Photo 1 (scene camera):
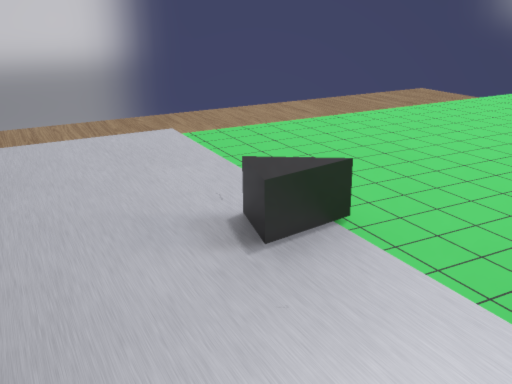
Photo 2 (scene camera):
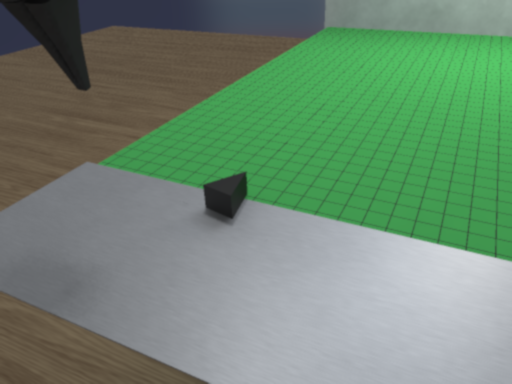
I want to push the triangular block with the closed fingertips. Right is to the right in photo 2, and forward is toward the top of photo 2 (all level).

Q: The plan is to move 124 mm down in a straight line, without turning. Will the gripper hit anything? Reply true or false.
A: false
